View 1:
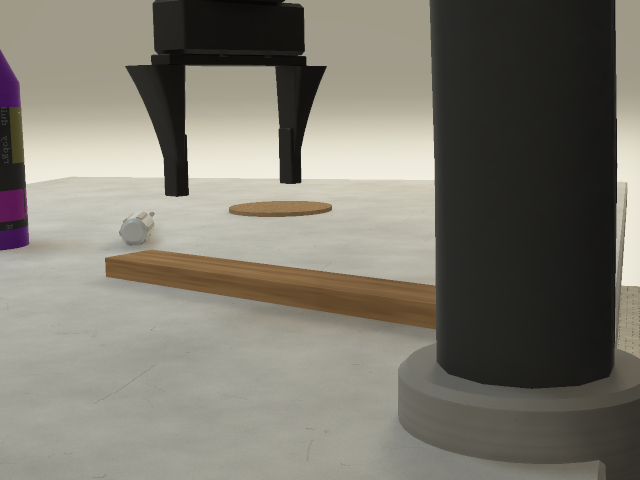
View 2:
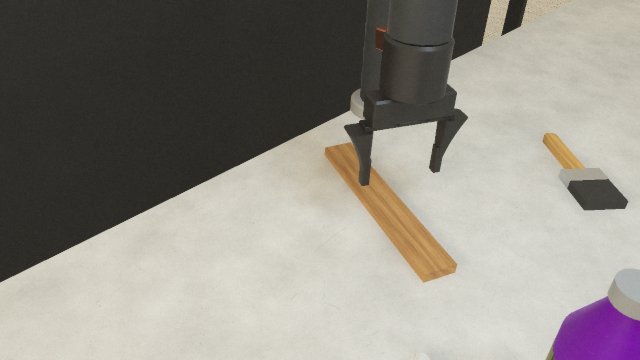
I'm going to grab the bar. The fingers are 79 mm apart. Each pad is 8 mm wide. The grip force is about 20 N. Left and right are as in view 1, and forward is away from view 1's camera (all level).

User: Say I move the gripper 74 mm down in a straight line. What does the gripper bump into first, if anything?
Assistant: The table
